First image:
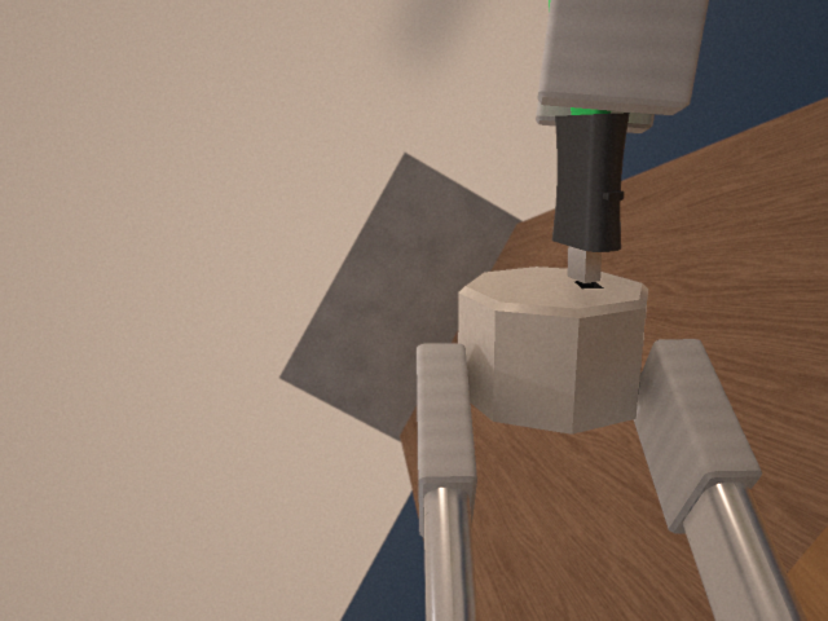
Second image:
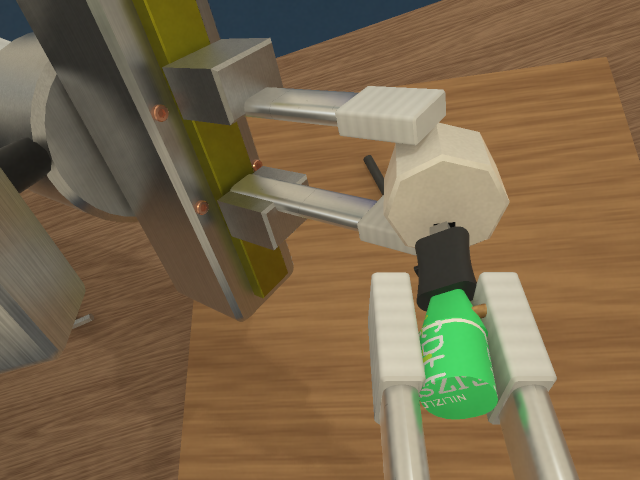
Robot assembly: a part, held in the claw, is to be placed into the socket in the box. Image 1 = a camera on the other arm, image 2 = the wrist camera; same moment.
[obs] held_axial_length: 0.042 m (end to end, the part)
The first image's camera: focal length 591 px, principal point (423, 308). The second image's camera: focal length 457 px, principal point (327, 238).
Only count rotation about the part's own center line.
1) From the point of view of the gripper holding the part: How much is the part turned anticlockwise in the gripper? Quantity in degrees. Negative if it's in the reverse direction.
+30
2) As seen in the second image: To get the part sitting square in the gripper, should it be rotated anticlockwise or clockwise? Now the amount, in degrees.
Clockwise, 30°
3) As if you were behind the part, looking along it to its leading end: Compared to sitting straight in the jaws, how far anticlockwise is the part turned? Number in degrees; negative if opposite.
+30
